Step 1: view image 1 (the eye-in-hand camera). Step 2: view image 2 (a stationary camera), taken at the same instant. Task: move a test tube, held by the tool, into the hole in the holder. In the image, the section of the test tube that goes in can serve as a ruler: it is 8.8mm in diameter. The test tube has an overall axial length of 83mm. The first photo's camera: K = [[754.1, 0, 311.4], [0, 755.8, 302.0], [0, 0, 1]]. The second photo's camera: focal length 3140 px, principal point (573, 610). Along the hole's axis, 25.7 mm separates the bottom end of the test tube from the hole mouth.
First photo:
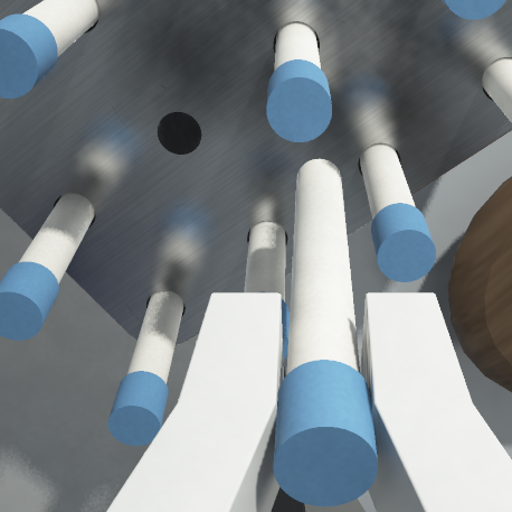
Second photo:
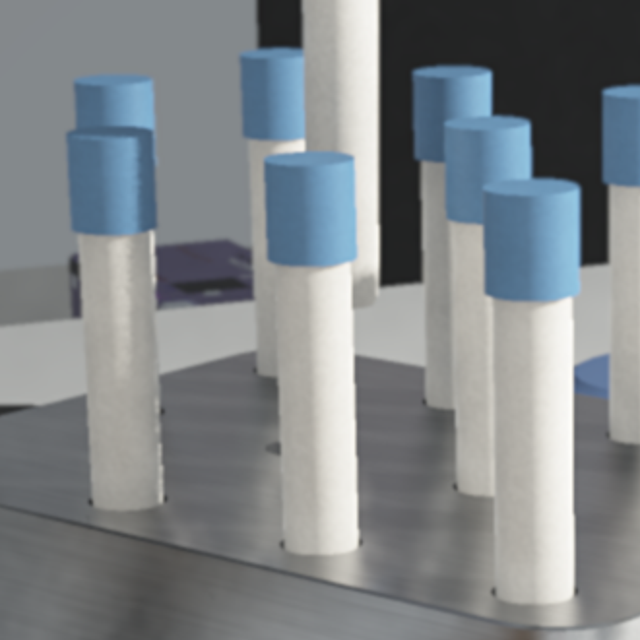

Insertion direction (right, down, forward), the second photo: [0.00, 0.95, 0.30]
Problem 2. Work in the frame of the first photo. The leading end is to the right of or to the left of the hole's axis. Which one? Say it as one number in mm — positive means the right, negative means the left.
30.0
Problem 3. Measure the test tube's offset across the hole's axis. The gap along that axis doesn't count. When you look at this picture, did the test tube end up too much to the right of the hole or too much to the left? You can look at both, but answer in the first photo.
right
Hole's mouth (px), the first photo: (179, 133)
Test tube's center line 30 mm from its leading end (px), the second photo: (340, 55)
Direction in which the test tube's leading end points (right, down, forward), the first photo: [0.00, -0.49, 0.87]
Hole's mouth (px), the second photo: (302, 447)
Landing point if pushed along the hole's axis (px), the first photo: (314, 135)
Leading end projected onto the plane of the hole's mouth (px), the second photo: (347, 506)
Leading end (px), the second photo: (341, 303)
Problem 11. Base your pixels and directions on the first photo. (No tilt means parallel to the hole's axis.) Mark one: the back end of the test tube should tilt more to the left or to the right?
right
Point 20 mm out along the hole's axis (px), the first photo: (167, 165)
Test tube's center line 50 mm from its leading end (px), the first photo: (321, 304)
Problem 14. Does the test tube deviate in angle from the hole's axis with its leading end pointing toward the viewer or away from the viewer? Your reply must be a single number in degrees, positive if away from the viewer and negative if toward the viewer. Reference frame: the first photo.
1
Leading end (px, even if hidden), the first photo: (318, 178)
